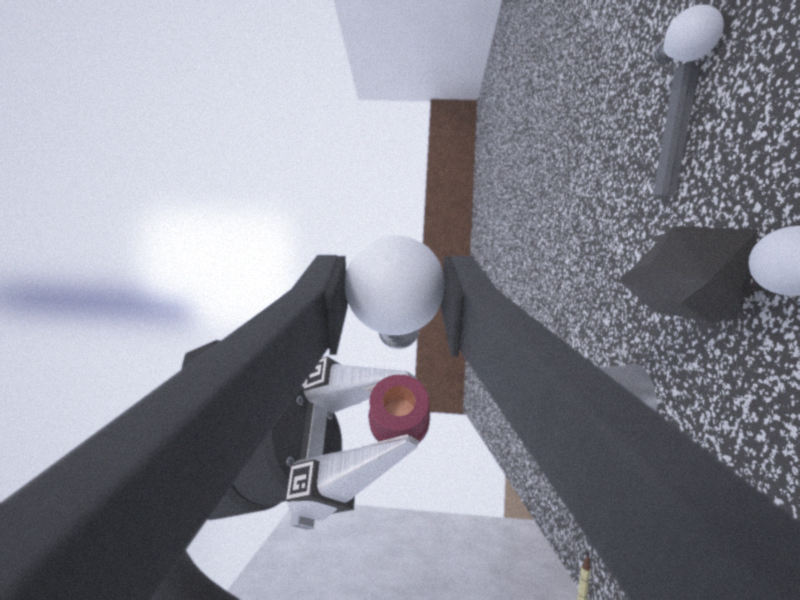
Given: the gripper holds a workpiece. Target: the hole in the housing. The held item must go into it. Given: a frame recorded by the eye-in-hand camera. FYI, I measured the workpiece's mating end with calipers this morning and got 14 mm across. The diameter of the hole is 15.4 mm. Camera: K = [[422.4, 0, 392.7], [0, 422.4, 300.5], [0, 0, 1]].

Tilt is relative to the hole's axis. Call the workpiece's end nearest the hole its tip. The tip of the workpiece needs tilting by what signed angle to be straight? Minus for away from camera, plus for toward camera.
+10°

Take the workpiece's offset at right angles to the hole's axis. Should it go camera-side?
No.

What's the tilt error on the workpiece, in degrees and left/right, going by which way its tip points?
2° right

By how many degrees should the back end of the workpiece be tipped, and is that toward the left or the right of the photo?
2°, toward the right.
